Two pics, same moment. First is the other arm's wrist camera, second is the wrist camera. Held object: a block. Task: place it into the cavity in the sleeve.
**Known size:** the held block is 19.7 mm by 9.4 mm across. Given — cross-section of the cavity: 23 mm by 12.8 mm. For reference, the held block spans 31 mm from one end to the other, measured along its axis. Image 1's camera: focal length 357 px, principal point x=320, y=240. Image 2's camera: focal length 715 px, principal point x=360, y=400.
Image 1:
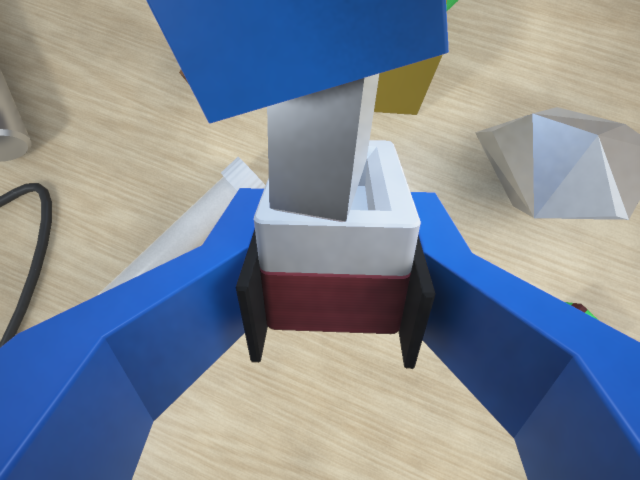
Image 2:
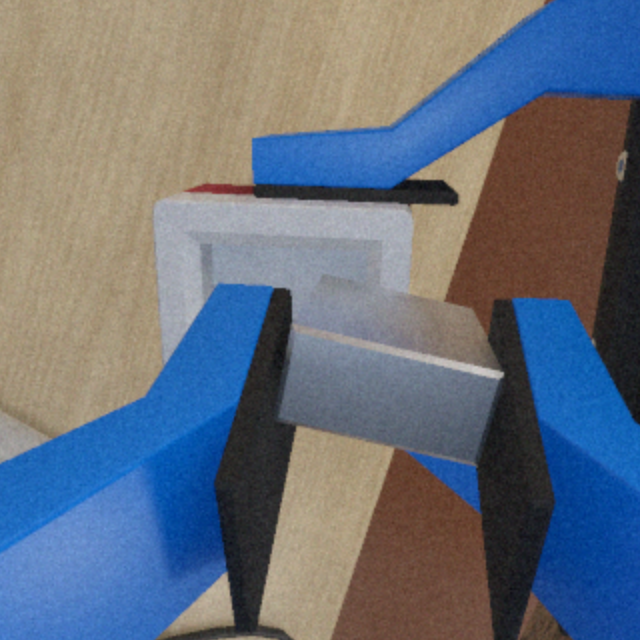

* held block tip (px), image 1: x=324, y=183
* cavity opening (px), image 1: x=337, y=172
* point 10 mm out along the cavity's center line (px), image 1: x=338, y=116
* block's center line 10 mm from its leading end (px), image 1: x=330, y=110
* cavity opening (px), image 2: x=281, y=297
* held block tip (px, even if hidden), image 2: x=389, y=325
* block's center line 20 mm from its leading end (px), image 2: x=388, y=366
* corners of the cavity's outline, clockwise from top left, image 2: x=196, y=246, x=366, y=254, x=363, y=345, x=200, y=337
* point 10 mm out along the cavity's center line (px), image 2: x=269, y=316
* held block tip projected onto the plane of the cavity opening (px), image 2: x=389, y=314
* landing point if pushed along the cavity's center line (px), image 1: x=324, y=214
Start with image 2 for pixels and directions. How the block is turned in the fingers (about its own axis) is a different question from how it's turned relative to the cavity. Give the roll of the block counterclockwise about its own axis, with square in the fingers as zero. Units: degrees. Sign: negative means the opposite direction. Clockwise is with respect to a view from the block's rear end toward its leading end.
-10
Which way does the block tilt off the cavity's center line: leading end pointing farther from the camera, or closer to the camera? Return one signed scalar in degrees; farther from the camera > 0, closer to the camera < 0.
3
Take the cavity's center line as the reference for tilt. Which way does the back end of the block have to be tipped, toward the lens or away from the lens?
Away from the lens
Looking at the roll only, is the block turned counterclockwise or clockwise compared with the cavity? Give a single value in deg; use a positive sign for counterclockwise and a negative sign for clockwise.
-10
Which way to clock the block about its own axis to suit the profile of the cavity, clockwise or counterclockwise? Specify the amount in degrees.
10° counterclockwise
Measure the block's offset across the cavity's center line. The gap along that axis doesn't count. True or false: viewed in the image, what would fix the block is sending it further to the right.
False
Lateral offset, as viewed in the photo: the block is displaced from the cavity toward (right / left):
Right
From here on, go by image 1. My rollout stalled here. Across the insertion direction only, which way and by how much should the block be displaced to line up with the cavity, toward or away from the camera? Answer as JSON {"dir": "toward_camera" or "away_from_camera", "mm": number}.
{"dir": "away_from_camera", "mm": 15.0}
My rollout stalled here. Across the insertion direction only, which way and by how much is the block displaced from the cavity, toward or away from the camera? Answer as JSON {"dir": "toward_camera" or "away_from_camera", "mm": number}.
{"dir": "toward_camera", "mm": 15.0}
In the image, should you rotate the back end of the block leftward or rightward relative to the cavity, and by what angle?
Leftward, 3°
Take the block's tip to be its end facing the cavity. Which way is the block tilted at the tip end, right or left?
Left
